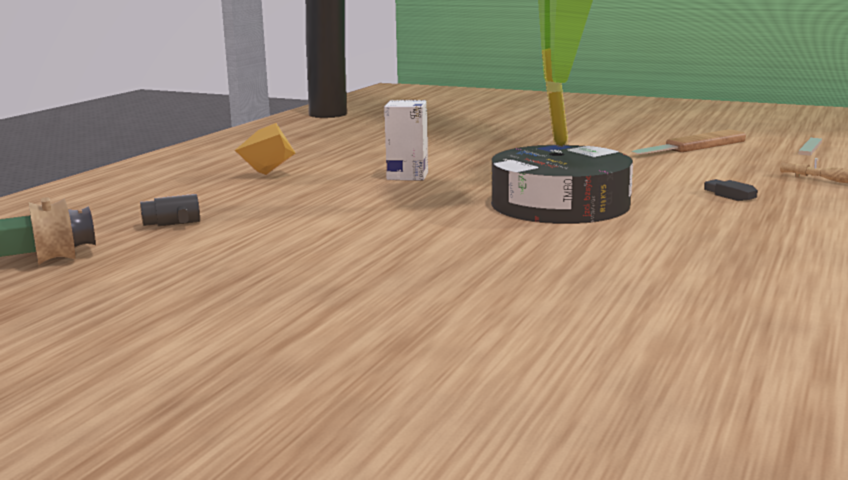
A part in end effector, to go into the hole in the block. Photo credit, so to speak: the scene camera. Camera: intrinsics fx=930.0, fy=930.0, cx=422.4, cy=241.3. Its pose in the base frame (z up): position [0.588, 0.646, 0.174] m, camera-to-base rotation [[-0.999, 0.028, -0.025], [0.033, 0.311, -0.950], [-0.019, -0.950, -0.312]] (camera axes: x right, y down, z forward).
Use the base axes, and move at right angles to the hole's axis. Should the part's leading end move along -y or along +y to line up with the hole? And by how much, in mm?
Hard to tell from this view: probably between 12.0 mm -y and 1.0 mm -y. A closer look or another angle would help.
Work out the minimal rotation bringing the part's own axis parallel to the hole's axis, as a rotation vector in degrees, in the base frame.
[-3, -8, 0]
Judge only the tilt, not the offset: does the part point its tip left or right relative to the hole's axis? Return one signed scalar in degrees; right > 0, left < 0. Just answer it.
8.4
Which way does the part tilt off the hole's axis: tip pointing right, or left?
Right
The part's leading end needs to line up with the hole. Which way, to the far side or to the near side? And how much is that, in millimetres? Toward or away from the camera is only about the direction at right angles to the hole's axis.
Can't tell exactly from this view: probably between 3.0 mm to the far side and 16.0 mm to the far side. A closer look or another angle would help.
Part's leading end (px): (561, 146)
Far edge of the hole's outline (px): (556, 152)
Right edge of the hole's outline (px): (564, 154)
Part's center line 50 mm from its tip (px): (552, 72)
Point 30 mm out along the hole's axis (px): (557, 110)
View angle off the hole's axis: 77.2 degrees
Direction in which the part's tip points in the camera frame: [0.16, 0.95, 0.27]
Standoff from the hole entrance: 6.7 mm
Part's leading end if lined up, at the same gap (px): (556, 144)
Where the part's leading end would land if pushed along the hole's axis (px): (561, 156)
